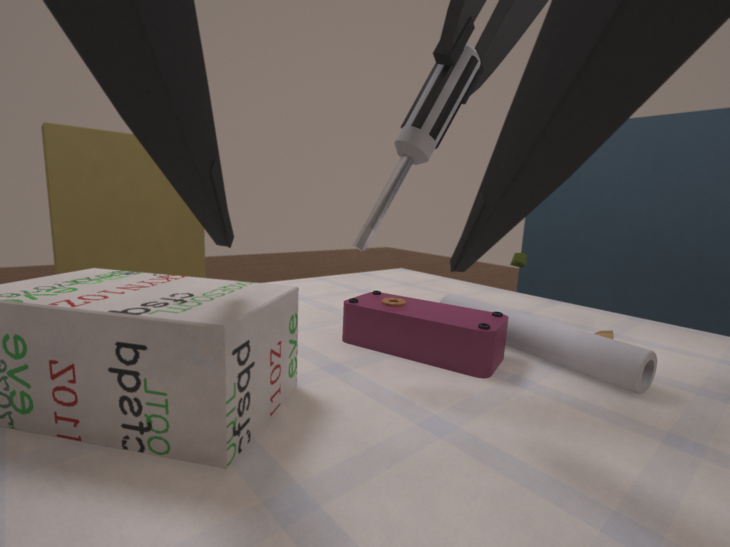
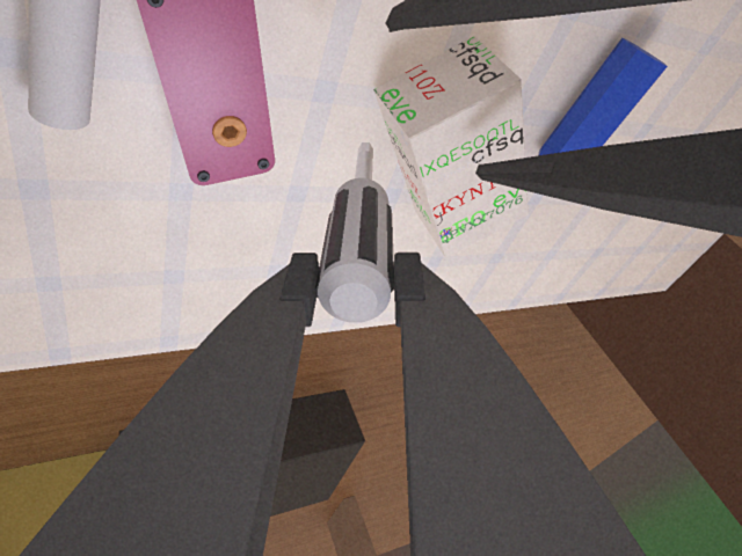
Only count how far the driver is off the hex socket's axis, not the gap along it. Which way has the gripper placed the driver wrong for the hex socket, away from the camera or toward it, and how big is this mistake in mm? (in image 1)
Toward the camera, 41.3 mm.
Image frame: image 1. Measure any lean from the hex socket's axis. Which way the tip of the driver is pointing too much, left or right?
It points too much to the left.
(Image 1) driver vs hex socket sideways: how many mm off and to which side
18.2 mm, left
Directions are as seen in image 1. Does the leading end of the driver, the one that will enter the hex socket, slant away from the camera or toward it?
toward
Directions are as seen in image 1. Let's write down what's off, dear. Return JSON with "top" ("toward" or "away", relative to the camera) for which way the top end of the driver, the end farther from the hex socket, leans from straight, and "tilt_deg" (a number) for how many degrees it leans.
{"top": "away", "tilt_deg": 13}
